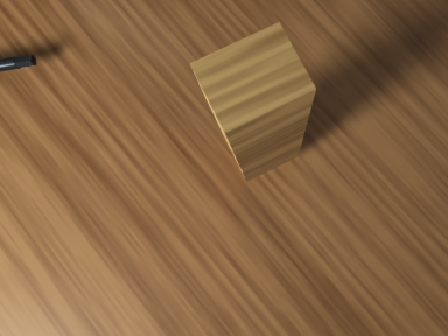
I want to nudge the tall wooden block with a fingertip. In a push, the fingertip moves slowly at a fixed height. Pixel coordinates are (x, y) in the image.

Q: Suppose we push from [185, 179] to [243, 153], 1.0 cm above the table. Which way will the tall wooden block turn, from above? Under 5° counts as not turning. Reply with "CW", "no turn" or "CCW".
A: no turn
